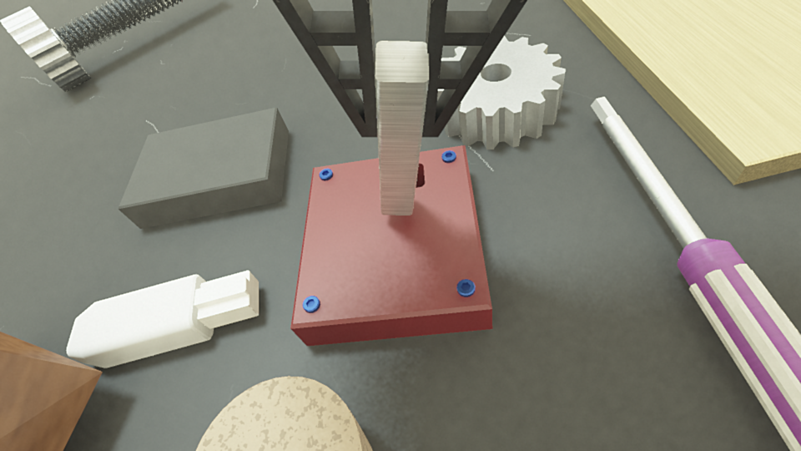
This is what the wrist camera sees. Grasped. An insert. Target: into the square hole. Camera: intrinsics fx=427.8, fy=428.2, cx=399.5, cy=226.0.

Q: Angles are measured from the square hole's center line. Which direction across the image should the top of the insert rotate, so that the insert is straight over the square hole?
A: Left

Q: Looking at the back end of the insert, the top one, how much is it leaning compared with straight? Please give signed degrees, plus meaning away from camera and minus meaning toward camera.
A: -15.7°

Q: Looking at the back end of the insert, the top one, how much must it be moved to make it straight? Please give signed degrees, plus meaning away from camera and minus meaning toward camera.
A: +15.7°

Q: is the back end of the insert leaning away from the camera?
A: no

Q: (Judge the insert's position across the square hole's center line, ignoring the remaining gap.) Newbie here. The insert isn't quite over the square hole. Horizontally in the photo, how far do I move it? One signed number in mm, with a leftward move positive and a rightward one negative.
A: -5.0 mm

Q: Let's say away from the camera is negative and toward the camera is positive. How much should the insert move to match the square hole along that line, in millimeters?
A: -12.4 mm

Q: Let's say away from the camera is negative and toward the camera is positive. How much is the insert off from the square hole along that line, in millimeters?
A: +12.4 mm
